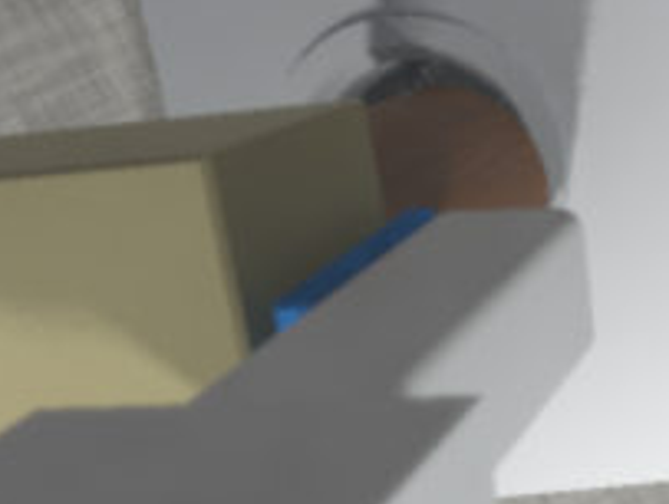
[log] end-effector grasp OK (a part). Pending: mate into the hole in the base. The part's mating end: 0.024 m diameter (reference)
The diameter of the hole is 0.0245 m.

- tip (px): (450, 188)
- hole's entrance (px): (415, 165)
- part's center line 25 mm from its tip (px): (321, 255)
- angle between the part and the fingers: 6°
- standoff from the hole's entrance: 0.28 cm
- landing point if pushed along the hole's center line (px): (460, 181)

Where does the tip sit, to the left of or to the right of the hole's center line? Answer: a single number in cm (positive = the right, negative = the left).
0.51

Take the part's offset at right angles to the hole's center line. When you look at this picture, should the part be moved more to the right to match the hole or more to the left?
left

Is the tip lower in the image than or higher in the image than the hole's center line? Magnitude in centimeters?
0.20 cm lower

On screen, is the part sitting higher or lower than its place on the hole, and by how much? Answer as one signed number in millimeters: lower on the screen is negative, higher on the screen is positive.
-2.0 mm

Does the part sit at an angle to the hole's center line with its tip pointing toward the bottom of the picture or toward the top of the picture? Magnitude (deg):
1° down

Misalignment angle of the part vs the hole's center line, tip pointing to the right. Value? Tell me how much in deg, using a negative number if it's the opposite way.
6
